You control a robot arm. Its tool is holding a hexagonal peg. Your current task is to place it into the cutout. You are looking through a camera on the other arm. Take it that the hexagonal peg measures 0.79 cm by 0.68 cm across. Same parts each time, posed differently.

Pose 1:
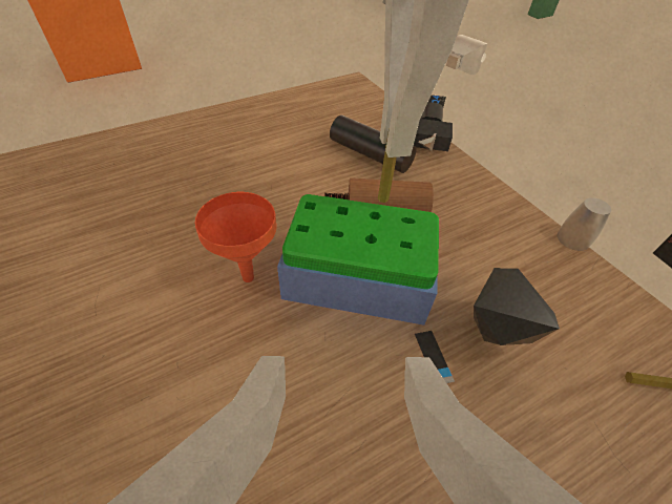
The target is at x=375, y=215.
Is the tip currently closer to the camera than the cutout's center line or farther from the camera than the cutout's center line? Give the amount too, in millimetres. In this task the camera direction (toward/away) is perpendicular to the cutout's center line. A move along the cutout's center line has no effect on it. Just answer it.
farther, 9.9 mm
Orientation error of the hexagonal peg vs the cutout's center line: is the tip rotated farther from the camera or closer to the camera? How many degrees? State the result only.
closer, 1°
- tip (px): x=383, y=199

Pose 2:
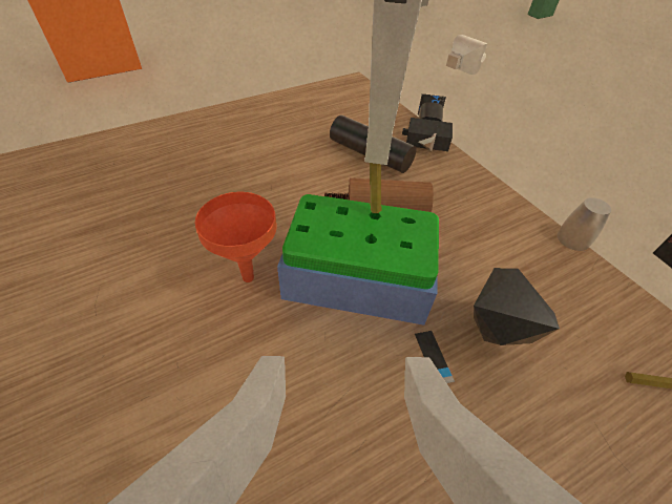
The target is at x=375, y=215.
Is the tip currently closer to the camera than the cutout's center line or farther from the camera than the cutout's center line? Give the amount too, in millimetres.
farther, 1.6 mm
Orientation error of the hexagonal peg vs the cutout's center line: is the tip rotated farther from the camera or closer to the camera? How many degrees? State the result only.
closer, 9°
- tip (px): x=375, y=210

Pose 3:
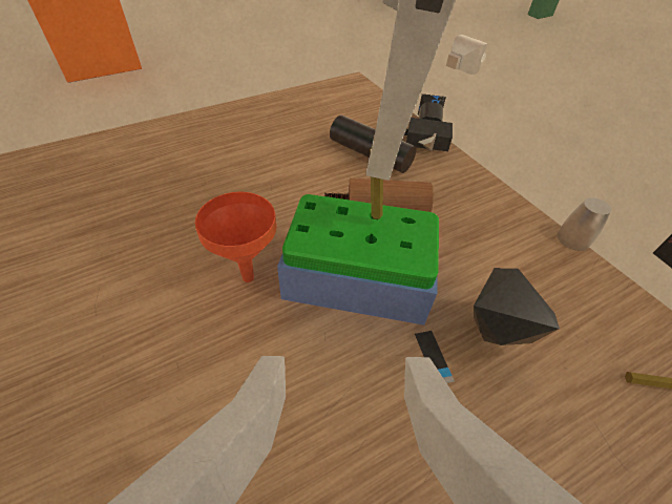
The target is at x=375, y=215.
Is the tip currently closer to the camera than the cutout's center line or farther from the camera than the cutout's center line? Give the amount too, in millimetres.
closer, 7.9 mm
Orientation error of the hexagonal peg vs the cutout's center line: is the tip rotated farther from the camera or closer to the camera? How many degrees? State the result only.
farther, 5°
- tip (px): x=376, y=215

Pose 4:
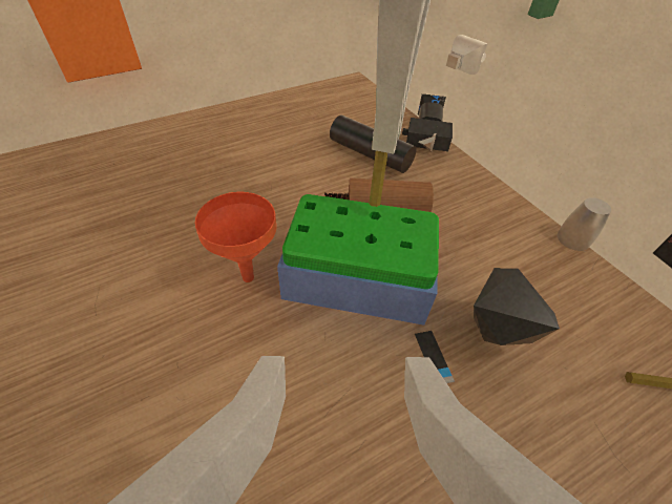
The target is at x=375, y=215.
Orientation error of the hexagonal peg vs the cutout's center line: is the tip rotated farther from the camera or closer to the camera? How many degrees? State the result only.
closer, 18°
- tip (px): x=374, y=204

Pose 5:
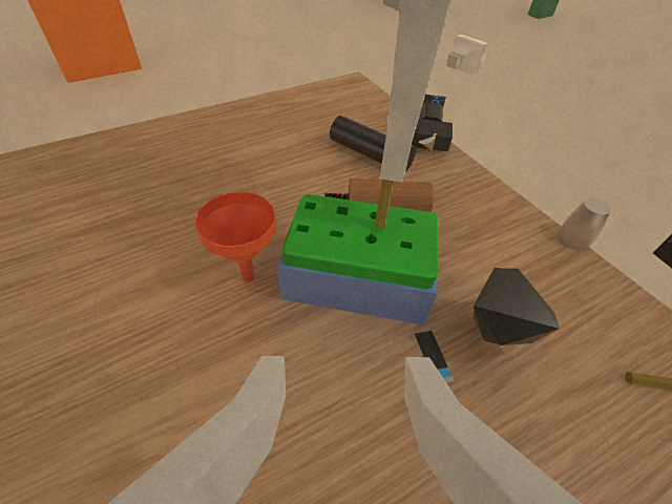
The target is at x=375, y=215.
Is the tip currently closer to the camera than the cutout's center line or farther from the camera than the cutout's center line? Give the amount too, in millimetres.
closer, 12.1 mm
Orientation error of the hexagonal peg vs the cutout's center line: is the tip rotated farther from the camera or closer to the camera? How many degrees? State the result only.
closer, 6°
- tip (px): x=380, y=225

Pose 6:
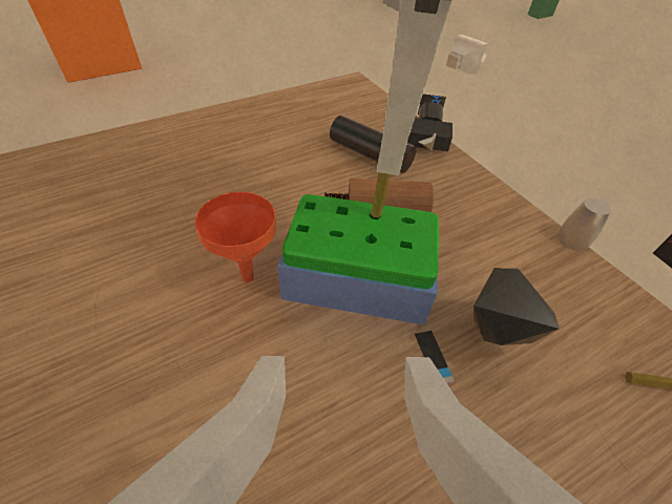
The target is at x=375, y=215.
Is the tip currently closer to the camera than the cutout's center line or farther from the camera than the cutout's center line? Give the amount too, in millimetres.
farther, 1.2 mm
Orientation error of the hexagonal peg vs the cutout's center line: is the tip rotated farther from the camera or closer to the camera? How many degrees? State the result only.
closer, 2°
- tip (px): x=376, y=214

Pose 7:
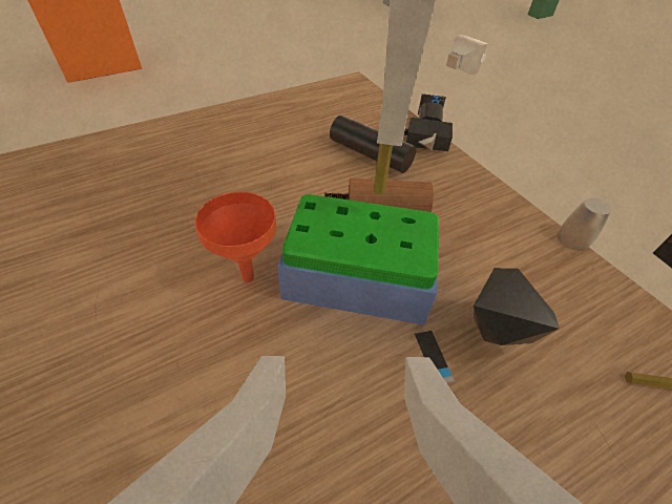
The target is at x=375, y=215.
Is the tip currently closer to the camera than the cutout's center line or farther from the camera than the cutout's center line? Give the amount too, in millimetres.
0.0 mm
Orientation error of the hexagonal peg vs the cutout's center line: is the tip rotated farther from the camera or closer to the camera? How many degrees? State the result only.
0°
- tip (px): x=378, y=191
